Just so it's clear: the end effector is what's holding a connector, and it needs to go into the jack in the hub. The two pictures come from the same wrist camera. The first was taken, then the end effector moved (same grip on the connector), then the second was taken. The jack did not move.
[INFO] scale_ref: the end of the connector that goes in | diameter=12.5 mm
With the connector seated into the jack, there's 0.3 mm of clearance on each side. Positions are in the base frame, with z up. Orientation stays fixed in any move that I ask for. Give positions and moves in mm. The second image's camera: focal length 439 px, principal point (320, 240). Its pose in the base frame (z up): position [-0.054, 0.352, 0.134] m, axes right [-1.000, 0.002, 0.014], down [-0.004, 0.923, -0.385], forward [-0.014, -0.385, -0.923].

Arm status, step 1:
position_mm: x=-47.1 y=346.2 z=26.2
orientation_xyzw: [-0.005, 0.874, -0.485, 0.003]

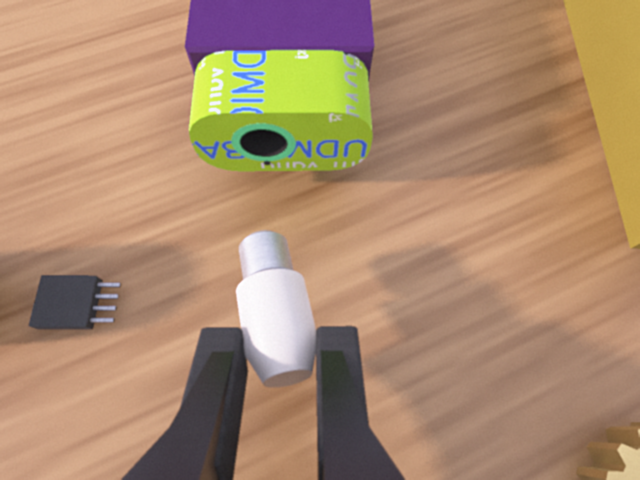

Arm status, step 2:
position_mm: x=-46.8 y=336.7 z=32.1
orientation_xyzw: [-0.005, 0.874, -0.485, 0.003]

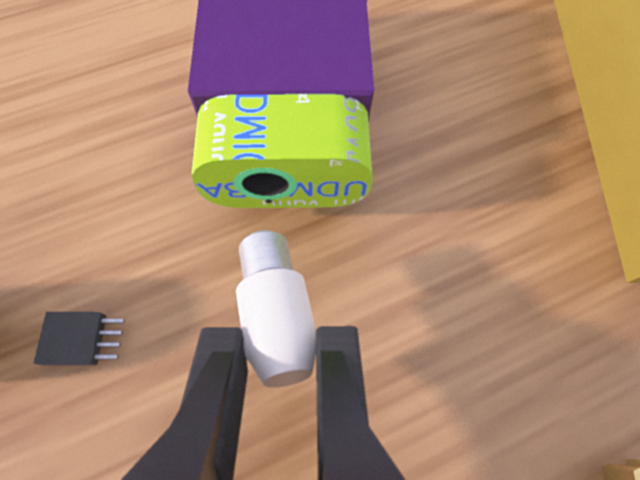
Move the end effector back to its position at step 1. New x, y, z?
x=-47.1 y=346.2 z=26.2
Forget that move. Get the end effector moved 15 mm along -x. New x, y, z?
x=-61.8 y=336.7 z=32.1
